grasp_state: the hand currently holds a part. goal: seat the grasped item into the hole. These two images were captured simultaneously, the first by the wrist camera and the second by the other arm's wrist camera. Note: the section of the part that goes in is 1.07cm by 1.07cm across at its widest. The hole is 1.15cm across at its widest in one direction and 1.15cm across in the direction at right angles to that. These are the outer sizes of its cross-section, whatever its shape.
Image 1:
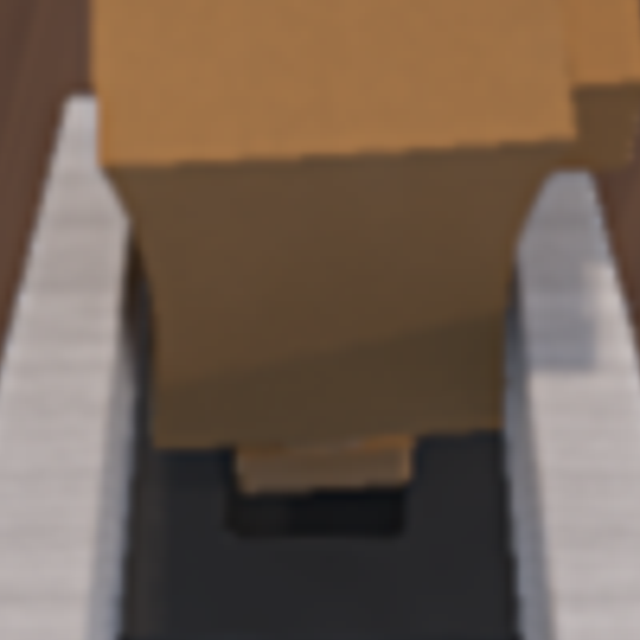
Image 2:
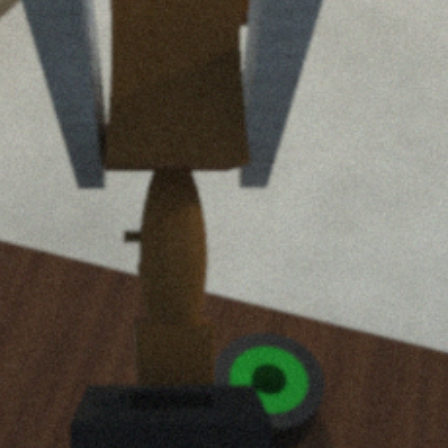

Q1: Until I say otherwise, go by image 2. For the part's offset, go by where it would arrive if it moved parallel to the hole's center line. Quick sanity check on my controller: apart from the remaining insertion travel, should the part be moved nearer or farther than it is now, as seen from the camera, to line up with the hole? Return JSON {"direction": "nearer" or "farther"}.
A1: {"direction": "nearer"}
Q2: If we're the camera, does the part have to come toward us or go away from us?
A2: toward us
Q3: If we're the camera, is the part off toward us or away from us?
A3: away from us
